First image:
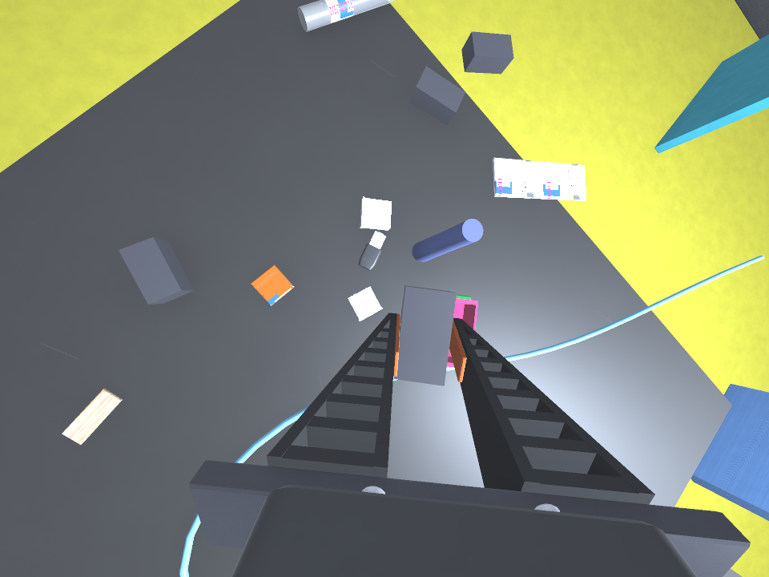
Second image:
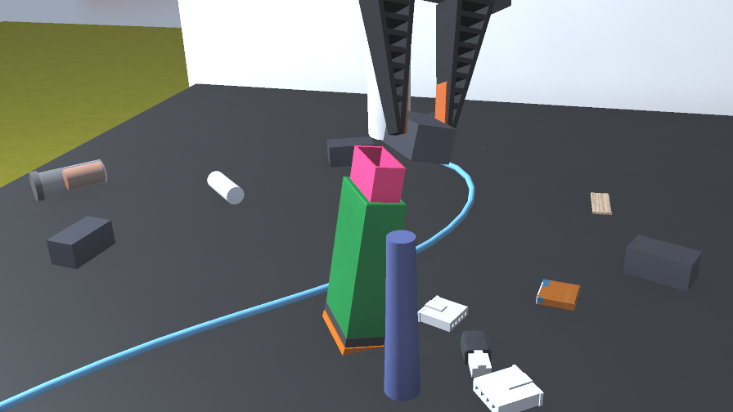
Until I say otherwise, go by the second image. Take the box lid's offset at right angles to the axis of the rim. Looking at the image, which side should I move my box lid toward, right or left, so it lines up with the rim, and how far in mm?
Left, 20.9 mm
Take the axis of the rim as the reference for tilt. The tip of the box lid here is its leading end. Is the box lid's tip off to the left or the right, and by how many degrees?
The left, 2°
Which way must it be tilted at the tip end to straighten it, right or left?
right
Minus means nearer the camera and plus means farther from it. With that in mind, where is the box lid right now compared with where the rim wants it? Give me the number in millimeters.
+8.9 mm
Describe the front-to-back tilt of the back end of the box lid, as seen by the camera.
Leaning away from the camera
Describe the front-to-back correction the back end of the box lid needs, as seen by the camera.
Leaning toward the camera
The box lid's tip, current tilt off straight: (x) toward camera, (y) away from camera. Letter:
x
